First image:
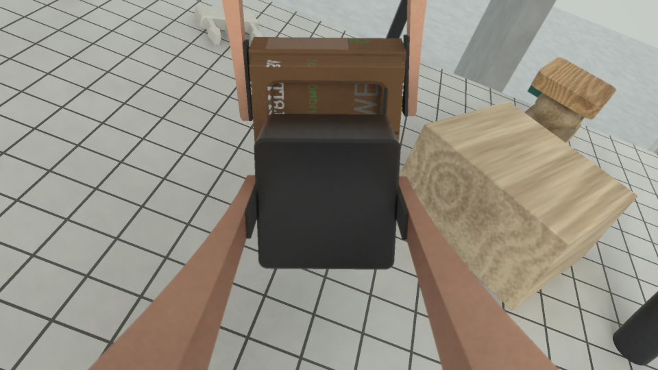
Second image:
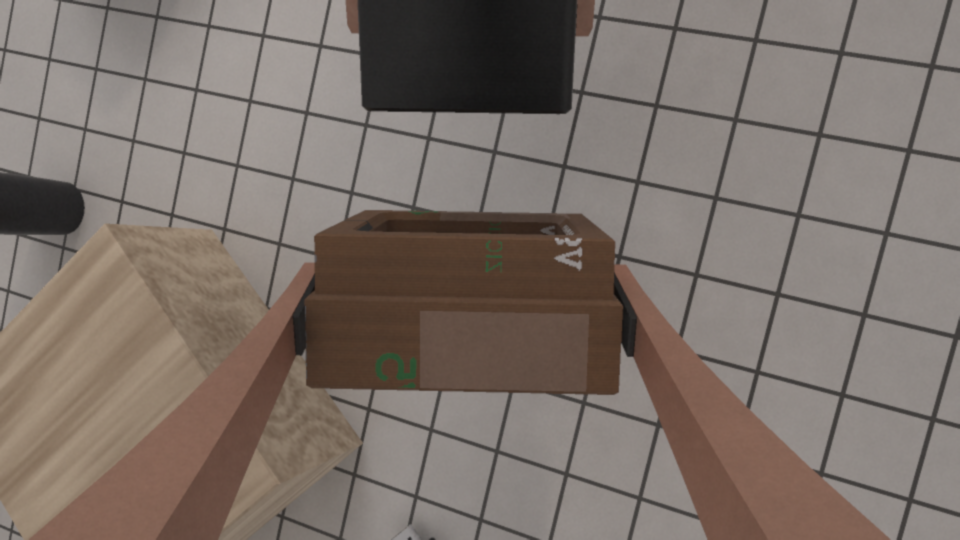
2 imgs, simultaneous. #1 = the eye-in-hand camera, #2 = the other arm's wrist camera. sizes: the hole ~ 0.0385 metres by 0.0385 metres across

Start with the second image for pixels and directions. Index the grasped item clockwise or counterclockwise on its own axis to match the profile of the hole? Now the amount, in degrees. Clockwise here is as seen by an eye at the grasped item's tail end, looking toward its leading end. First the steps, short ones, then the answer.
Across its leading end, its midline runs from (379, 96) to (560, 99)
Matched to the hole, that would run from (379, 96) to (560, 99)
So it's rolled about 0°
Answer: 0 degrees
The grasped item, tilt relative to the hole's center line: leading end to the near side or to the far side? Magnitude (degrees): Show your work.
Leading end at (469, 98)
10 mm back along its center line: (470, 46)
If it were straight, that would be at (470, 46)
The difference has a component of 1.3 px to the near side
At about 0.63 px/mm, that's 1.3 / 0.63 = 2.1 mm
Its tail end leans asin(2.1 / 10) = 12° that way, so its leading end points to the far side
Answer: Far side, 12 degrees
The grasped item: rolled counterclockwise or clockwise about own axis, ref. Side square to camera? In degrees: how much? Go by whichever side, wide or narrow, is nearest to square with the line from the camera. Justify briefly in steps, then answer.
Across its leading end, its midline runs from (379, 96) to (560, 99)
Square to the camera, that would run from (378, 97) to (560, 98)
So it's rolled about 2° clockwise
Answer: Clockwise, 2 degrees
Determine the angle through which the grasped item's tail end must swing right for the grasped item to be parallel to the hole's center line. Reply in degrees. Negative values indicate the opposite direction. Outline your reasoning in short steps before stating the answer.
Leading end at (469, 98)
10 mm back along its center line: (470, 46)
If it were straight, that would be at (470, 46)
The difference has a component of 0.4 px left
At about 5.1 px/mm, that's 0.4 / 5.1 = 0.1 mm
Its tail end leans asin(0.1 / 10) = 1° that way, so its leading end points right
Answer: 1
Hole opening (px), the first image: (326, 136)
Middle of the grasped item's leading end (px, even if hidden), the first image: (327, 171)
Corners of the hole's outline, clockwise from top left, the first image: (269, 84), (384, 85), (377, 182), (274, 181)
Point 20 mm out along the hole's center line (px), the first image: (326, 164)
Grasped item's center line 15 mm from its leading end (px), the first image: (327, 188)
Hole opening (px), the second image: (469, 222)
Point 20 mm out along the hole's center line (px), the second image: (470, 122)
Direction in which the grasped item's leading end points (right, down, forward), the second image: [-0.01, 0.94, 0.35]
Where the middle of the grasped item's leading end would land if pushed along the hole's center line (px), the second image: (468, 221)
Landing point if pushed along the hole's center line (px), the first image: (327, 136)
